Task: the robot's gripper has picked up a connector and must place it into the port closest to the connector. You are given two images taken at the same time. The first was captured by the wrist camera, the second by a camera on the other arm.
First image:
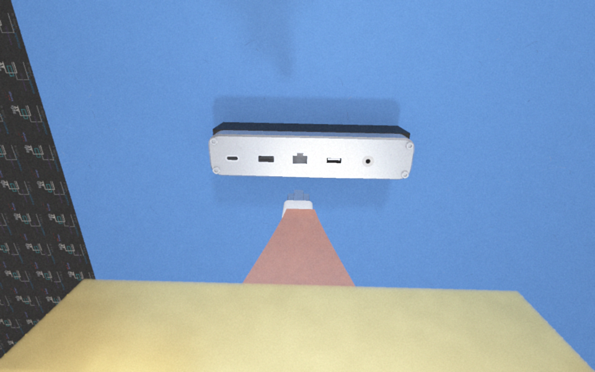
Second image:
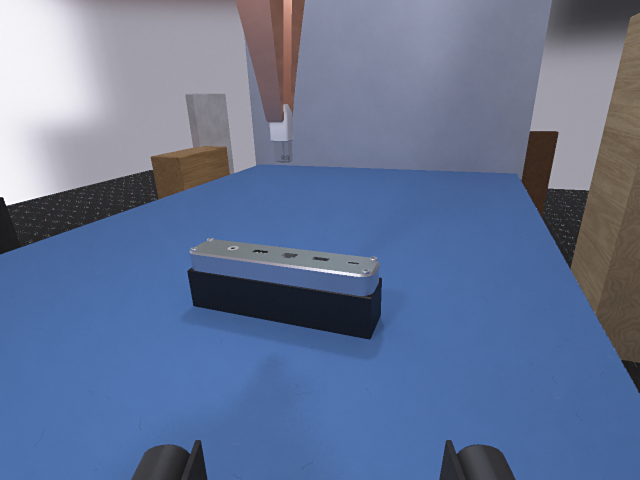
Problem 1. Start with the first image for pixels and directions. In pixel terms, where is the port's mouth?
[300, 159]
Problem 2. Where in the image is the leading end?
[298, 198]
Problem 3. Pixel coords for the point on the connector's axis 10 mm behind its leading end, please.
[298, 206]
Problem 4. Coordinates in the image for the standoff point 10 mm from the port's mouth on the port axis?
[299, 163]
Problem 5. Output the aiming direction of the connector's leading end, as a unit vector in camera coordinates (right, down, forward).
[0.02, -0.37, 0.93]
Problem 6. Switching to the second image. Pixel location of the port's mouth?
[289, 255]
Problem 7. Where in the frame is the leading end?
[283, 161]
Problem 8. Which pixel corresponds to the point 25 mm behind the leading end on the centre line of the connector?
[281, 126]
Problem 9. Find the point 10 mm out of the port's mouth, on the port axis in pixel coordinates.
[289, 243]
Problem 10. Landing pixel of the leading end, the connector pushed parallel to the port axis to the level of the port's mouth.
[289, 255]
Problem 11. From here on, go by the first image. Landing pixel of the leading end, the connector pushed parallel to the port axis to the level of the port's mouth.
[300, 159]
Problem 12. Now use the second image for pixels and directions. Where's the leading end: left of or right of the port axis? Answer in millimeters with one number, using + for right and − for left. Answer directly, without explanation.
-0.1
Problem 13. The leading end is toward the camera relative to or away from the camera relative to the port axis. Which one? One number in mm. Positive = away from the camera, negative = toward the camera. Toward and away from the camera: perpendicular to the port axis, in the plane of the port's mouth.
+0.1
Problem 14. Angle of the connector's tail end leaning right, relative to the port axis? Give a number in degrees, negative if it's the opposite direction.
+0.1
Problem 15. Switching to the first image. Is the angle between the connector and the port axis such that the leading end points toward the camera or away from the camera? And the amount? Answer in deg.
toward, 0.2 deg
